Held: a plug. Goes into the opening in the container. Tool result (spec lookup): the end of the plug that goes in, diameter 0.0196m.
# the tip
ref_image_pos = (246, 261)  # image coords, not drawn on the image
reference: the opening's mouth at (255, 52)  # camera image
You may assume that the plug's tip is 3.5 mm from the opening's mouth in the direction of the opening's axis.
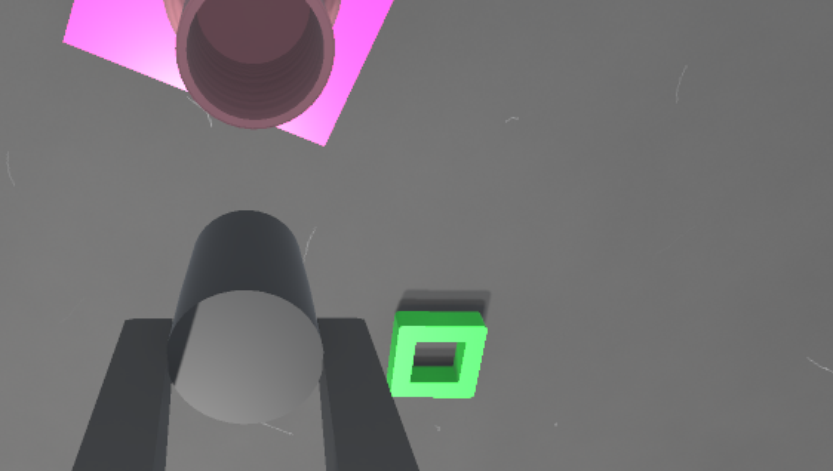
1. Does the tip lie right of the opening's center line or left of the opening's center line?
Left

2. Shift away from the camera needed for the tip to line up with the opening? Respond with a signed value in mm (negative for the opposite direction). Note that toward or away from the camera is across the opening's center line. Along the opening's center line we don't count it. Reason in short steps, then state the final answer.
Tip at (246, 261), opening at (255, 52)
Gap along the axis ≈ 3.5 mm
Pushed straight in, it lands at (246, 251)
Its miss has a component of 197.6 px away from the camera
Scale that way ≈ 6.15 px/mm
Offset = 197.6 / 6.15 = 32.1 mm
Answer: -32.1

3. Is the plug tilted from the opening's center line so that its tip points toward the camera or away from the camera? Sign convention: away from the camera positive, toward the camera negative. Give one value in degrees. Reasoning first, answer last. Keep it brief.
If it were straight, the plug would be seen about 28° from end-on
It's seen about 25° from end-on
Its back end leans 28 - 25 = 3° toward the camera, so its tip points away from the camera
Answer: 3

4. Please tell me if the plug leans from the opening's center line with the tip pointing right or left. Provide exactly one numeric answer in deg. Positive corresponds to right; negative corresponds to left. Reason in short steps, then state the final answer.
Tip at (246, 261)
30 mm back along its center line: (245, 358)
If it were straight, that would be at (247, 367)
The difference has a component of 2.2 px left
At about 7.56 px/mm, that's 2.2 / 7.56 = 0.3 mm
Its back end leans asin(0.3 / 30) = 1° that way, so its tip points right
Answer: 1
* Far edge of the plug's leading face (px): (247, 308)
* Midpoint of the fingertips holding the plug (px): (245, 329)
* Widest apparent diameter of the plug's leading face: 109 px
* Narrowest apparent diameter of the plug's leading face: 98 px
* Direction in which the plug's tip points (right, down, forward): [-0.01, -0.51, 0.86]
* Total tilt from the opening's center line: 3°
